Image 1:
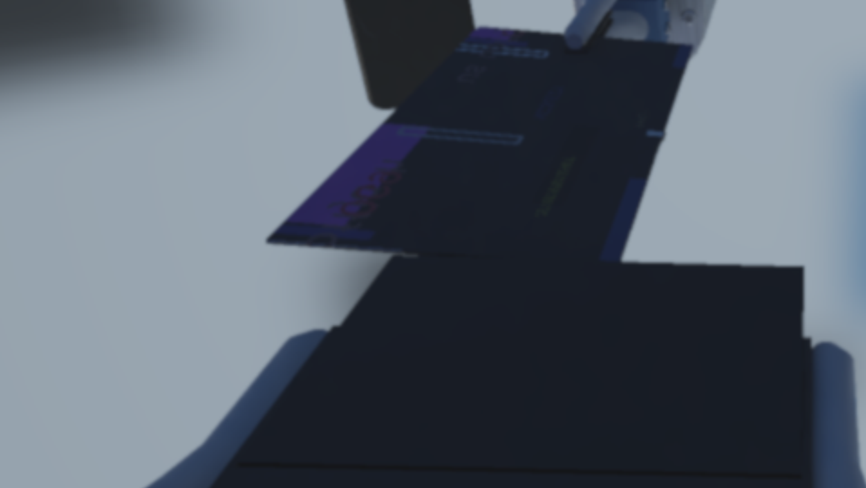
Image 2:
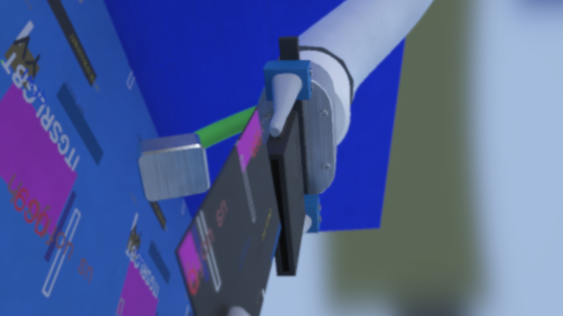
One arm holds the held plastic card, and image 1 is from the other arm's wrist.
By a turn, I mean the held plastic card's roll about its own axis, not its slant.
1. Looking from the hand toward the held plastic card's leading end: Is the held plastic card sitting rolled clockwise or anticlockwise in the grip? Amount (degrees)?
anticlockwise, 6°
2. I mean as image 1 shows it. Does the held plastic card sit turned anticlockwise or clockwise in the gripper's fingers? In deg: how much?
clockwise, 6°
